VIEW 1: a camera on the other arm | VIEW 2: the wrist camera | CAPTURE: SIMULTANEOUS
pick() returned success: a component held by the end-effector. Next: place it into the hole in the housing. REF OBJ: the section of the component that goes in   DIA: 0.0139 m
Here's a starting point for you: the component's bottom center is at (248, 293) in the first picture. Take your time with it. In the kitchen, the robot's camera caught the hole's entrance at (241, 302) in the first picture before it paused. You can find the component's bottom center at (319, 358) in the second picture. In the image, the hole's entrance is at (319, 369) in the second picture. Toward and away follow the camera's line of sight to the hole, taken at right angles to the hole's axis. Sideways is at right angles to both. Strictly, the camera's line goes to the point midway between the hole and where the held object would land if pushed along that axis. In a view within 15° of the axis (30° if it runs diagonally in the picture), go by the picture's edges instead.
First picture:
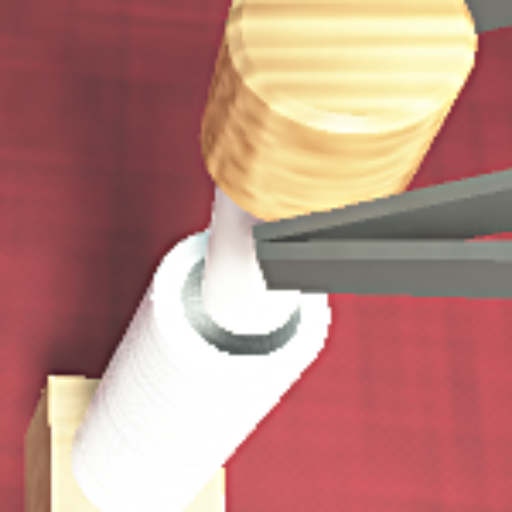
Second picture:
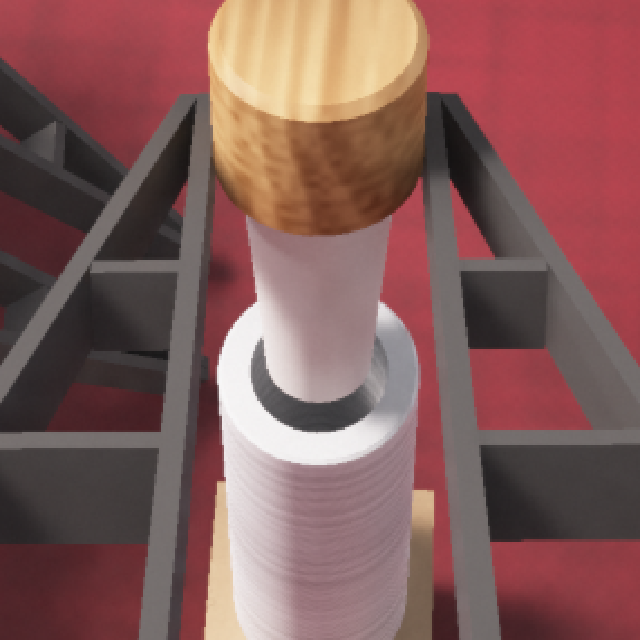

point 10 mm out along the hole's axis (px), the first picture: (269, 260)
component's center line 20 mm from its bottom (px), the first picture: (284, 201)
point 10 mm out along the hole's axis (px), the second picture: (318, 318)
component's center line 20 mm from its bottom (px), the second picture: (318, 230)
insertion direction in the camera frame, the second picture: [-0.01, 0.69, 0.72]
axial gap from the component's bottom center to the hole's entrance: 2.4 mm
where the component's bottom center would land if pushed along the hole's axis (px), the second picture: (319, 369)
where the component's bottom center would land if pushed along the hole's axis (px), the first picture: (242, 302)
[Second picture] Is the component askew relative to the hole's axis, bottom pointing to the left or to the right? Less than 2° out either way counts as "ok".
ok
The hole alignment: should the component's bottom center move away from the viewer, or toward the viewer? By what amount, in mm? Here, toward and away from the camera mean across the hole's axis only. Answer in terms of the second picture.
away, 0.1 mm
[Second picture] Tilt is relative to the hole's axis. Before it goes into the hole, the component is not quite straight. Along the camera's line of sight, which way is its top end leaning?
Away from the camera
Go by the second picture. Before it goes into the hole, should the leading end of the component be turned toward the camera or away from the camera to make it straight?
away
